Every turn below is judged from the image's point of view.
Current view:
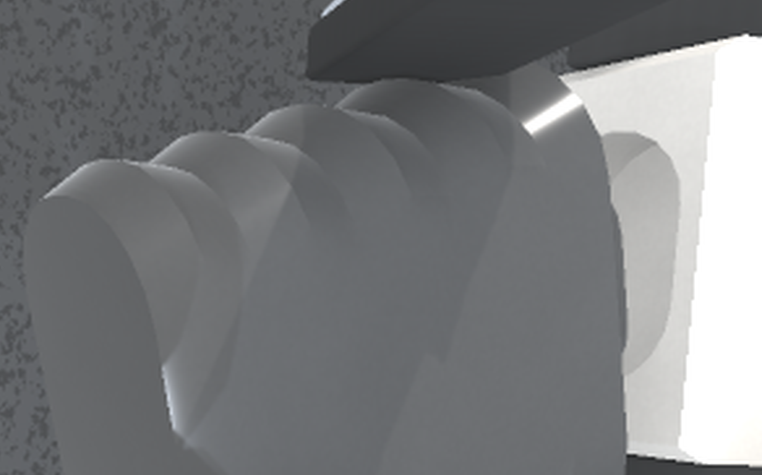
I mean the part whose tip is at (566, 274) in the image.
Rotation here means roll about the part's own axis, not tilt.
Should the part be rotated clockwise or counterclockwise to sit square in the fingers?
counterclockwise

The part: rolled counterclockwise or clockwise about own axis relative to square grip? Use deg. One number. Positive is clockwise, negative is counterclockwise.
7
